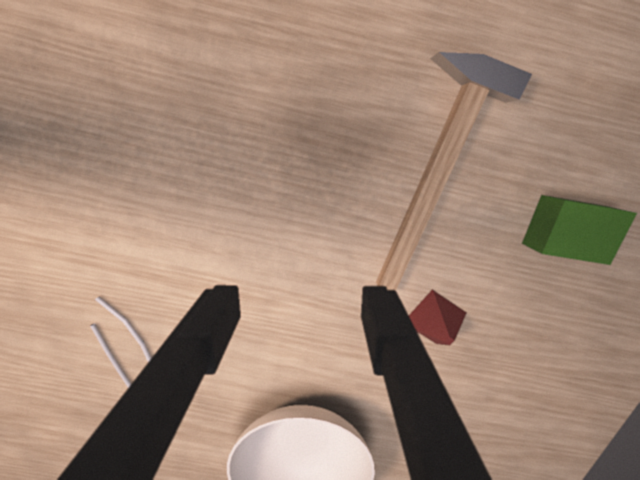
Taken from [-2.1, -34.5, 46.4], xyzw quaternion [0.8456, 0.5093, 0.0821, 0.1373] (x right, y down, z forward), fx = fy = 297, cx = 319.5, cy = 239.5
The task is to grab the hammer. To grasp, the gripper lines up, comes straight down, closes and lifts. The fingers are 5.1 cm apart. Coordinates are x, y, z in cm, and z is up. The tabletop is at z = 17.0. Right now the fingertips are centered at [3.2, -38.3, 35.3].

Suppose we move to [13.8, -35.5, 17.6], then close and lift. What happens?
It swings in the fingers, since they grip too far from its center of mass.
